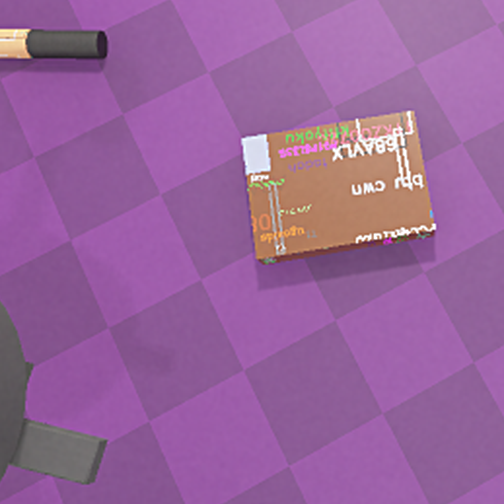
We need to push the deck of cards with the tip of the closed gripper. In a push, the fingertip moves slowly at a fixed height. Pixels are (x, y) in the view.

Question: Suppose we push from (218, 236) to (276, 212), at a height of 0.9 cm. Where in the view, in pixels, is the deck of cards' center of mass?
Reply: (338, 187)

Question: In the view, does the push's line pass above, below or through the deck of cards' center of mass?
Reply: Through it

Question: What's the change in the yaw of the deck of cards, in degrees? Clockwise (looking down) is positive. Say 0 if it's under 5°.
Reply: 0
